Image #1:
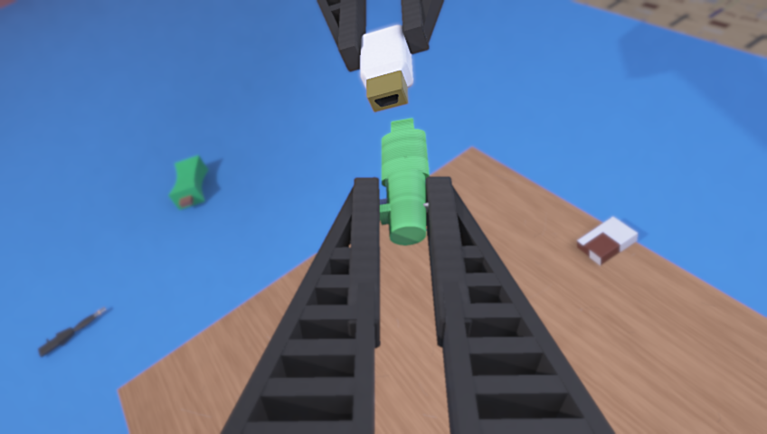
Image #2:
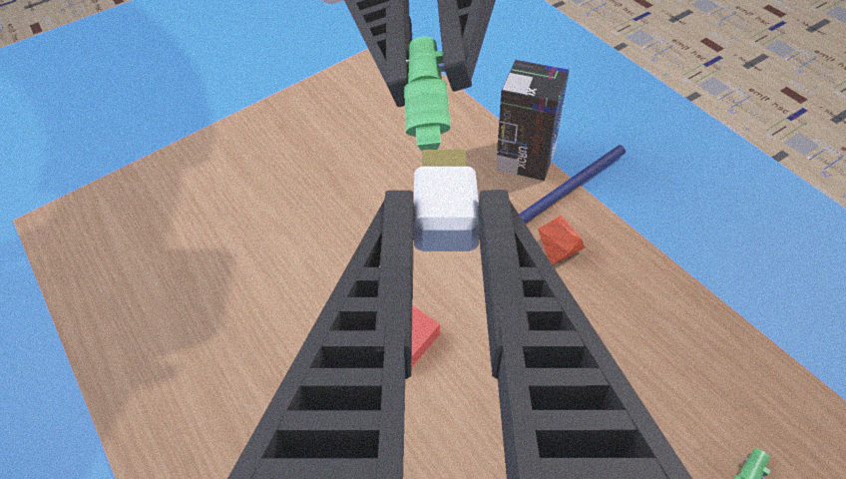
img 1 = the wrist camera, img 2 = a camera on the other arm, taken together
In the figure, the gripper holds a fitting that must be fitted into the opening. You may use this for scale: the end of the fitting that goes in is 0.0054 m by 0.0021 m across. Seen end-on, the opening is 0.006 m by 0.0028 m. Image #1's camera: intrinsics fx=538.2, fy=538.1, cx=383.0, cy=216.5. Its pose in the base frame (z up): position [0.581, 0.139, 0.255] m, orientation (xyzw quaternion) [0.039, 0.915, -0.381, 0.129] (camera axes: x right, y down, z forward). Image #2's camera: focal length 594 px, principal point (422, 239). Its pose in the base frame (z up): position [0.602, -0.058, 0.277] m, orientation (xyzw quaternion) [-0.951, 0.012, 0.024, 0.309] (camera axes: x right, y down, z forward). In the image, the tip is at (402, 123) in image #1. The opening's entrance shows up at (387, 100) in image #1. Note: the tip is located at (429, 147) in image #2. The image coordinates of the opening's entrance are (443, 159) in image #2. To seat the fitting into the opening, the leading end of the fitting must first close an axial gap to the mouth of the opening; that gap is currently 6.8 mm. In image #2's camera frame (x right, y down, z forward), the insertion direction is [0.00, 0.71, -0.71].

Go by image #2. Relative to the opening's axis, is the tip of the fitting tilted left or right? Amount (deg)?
Right, 2°
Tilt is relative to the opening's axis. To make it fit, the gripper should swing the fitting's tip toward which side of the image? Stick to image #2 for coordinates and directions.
Left
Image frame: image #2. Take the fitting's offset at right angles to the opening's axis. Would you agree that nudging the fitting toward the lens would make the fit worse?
No
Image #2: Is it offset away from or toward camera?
Away
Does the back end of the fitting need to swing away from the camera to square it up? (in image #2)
Yes
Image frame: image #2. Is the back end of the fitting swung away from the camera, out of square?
No
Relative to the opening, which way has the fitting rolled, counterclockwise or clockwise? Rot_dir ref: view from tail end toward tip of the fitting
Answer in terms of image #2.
Clockwise
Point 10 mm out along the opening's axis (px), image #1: (388, 130)
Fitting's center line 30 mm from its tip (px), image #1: (406, 212)
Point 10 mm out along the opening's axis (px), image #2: (442, 131)
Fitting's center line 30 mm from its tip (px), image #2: (424, 60)
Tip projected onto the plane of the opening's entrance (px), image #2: (429, 166)
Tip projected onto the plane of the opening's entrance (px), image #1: (401, 103)
